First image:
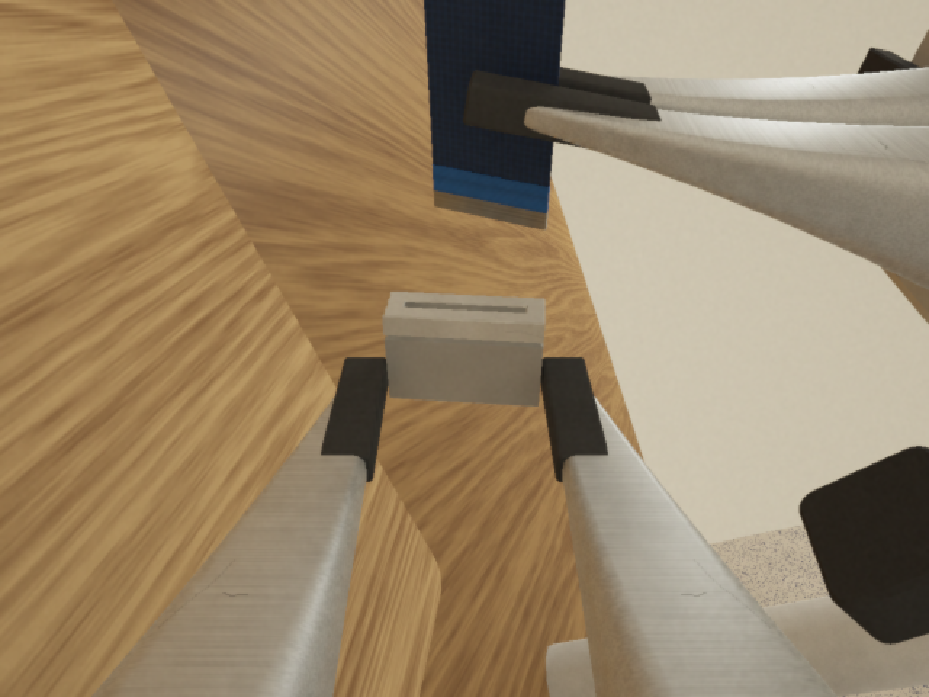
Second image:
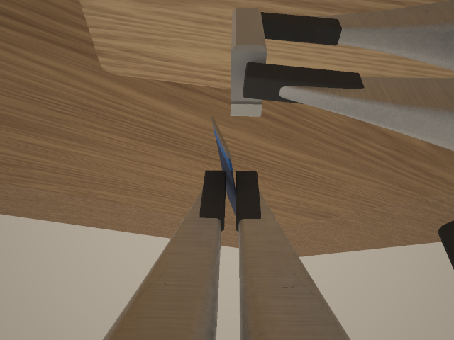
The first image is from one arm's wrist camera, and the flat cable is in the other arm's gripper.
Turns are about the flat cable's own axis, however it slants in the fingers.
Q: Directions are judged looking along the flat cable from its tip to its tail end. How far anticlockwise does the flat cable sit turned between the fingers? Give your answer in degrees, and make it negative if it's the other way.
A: 17
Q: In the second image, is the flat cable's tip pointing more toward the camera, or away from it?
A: Toward
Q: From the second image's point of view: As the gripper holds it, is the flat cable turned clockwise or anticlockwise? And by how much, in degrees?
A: 17° anticlockwise
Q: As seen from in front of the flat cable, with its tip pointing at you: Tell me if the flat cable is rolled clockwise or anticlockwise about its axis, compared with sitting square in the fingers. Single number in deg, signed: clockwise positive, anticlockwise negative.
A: -17
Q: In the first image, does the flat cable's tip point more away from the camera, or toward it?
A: Away
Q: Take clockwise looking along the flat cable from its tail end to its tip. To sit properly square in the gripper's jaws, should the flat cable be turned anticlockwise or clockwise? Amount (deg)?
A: 17° anticlockwise
